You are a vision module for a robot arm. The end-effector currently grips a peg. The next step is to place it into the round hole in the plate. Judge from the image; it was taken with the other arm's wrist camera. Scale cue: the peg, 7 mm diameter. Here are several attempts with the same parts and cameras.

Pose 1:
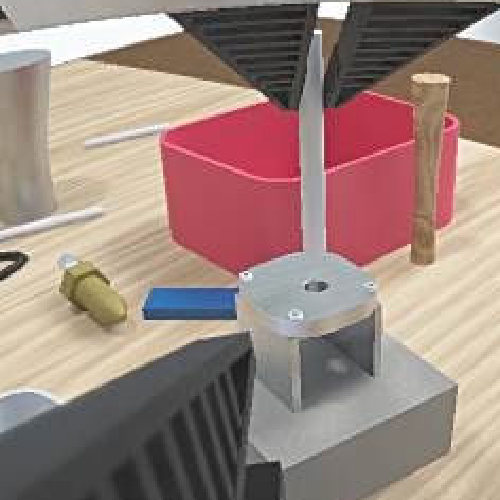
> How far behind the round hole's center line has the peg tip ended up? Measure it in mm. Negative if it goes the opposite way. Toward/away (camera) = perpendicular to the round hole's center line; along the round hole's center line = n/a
0
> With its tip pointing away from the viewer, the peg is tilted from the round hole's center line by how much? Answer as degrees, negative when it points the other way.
0
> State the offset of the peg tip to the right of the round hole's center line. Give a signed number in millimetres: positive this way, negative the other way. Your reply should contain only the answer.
0
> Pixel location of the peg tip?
[314, 261]
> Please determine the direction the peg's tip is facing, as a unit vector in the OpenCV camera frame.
[0.02, 0.80, 0.60]

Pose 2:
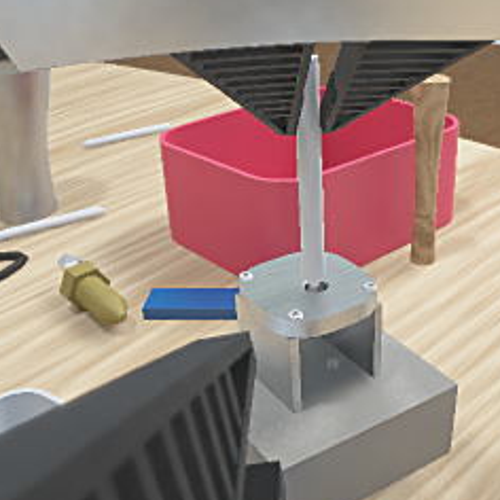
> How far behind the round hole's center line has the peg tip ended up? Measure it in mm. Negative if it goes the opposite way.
-2
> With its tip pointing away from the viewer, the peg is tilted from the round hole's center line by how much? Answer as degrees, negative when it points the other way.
-4
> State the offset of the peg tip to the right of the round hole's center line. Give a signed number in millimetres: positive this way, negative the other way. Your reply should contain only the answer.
0
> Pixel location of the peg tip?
[314, 285]
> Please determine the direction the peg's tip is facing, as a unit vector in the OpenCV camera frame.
[0.03, 0.84, 0.55]

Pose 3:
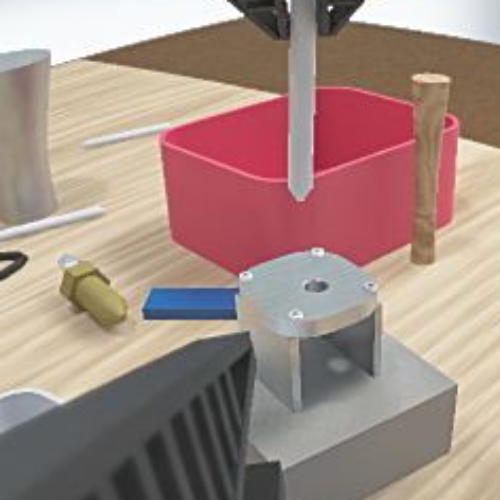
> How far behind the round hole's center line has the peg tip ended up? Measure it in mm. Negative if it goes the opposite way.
0
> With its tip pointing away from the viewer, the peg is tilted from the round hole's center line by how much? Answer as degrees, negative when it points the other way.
2
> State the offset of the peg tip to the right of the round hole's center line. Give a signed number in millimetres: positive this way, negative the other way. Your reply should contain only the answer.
-4
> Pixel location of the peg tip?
[299, 199]
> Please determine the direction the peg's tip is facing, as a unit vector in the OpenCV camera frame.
[-0.03, 0.79, 0.62]

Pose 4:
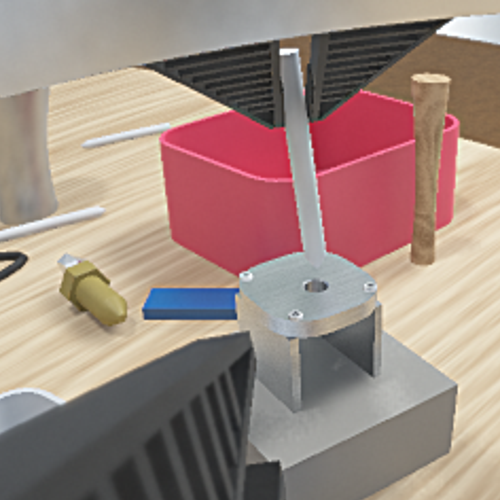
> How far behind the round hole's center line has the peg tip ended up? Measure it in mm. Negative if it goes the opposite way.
9
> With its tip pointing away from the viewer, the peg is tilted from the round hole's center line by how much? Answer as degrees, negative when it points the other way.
1
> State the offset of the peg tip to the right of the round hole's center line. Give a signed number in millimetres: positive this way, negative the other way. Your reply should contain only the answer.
1
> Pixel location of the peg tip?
[317, 266]
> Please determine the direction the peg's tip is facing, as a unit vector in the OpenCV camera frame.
[0.12, 0.79, 0.61]

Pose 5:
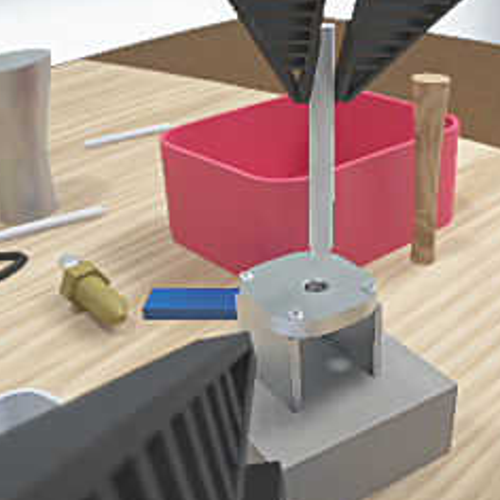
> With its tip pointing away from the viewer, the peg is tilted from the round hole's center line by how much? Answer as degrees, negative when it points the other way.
-3
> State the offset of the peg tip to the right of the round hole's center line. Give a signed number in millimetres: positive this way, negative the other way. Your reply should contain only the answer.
2
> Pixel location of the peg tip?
[321, 258]
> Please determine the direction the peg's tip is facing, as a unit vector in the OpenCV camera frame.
[-0.01, 0.83, 0.55]

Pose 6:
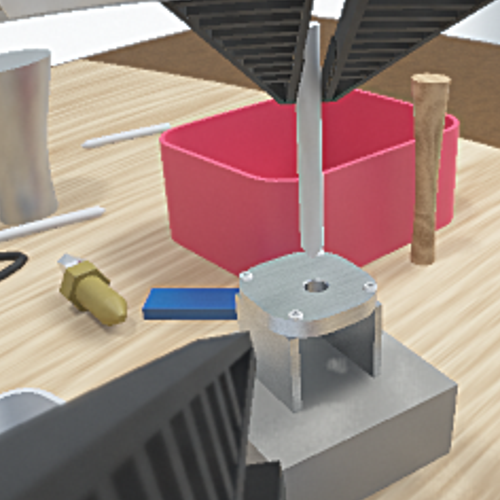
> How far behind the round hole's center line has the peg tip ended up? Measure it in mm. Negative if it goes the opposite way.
-1
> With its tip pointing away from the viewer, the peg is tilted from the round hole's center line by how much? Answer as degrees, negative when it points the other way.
0
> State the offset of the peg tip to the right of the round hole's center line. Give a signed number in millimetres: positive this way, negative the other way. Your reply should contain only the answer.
-1
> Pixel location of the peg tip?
[312, 257]
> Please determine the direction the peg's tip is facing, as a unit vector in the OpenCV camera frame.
[0.02, 0.80, 0.60]

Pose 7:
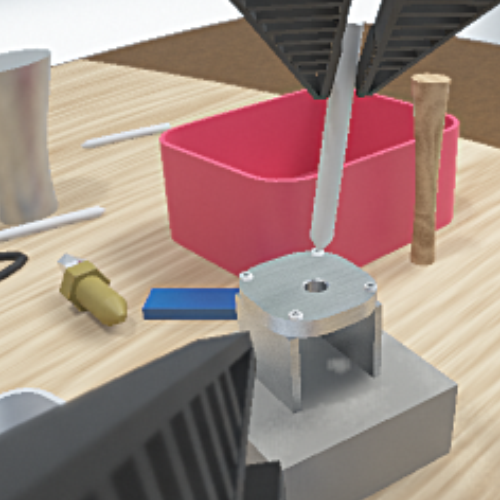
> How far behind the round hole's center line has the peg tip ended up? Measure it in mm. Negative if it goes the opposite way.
3
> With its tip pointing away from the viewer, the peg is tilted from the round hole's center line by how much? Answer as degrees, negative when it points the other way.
-1
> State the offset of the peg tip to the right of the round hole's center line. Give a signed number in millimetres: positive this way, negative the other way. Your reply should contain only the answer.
2
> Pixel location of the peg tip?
[319, 249]
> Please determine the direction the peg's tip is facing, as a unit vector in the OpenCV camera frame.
[-0.12, 0.81, 0.58]

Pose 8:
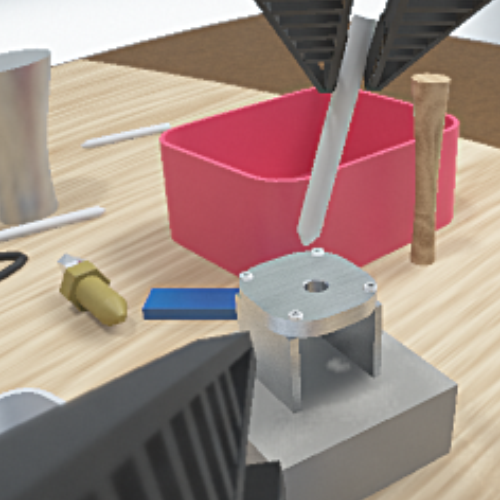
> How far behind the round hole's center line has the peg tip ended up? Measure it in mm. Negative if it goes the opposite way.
0
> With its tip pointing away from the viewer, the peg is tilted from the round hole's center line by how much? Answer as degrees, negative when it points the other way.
-1
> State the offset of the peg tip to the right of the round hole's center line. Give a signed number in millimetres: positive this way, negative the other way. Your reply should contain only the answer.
-3
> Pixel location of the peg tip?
[305, 244]
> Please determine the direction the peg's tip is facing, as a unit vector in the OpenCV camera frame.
[-0.24, 0.79, 0.56]
